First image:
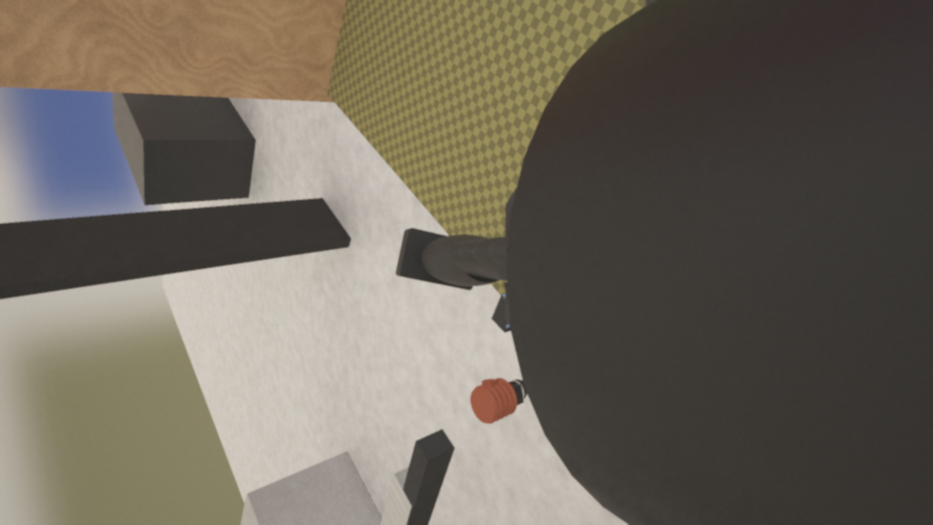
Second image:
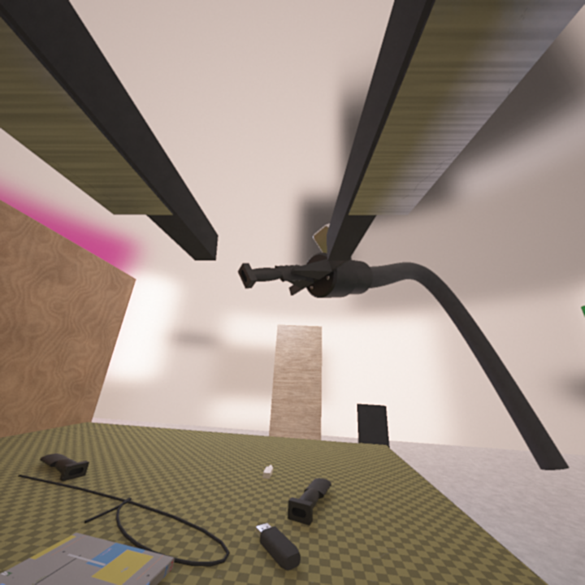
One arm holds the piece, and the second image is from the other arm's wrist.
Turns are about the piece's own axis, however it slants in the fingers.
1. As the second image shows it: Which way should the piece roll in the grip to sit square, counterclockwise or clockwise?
Clockwise
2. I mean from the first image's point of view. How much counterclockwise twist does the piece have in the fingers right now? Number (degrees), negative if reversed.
-12
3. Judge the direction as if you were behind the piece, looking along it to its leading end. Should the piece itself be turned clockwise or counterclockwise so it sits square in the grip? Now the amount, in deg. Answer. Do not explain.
Counterclockwise, 12°
